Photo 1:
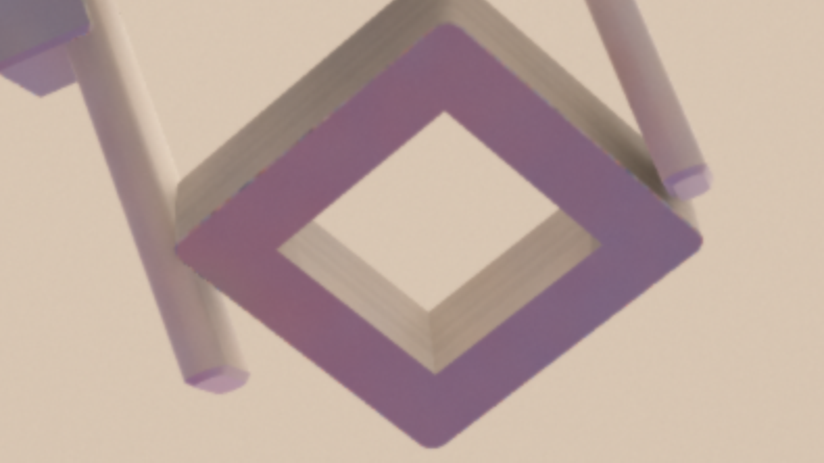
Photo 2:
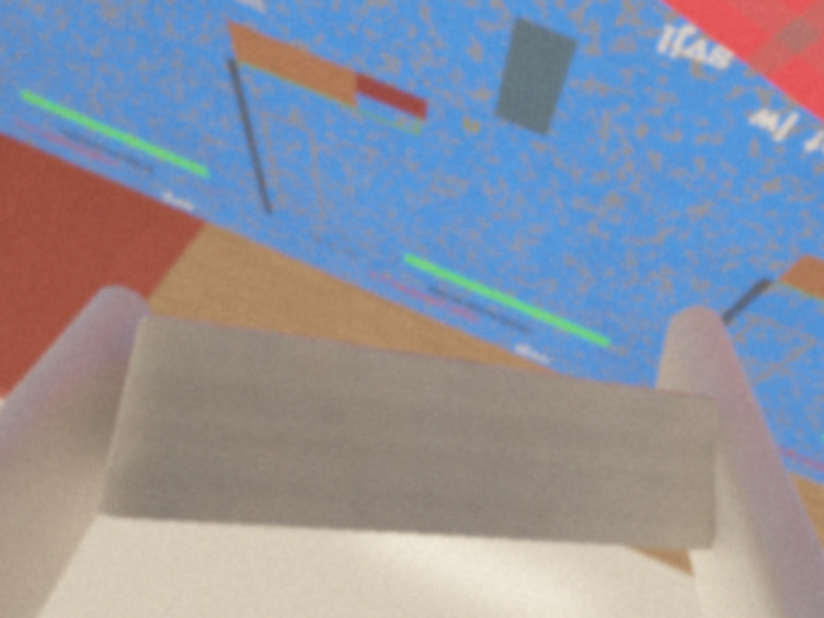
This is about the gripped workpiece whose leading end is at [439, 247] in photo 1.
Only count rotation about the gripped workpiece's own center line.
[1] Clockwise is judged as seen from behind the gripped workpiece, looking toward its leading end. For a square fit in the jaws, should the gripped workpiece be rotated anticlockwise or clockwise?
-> anticlockwise
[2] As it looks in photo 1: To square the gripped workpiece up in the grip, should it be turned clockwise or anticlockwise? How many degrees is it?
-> 21° clockwise
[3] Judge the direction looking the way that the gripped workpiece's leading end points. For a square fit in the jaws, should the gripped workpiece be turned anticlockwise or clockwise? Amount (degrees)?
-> 21° anticlockwise
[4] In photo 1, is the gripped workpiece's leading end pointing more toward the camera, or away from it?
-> toward
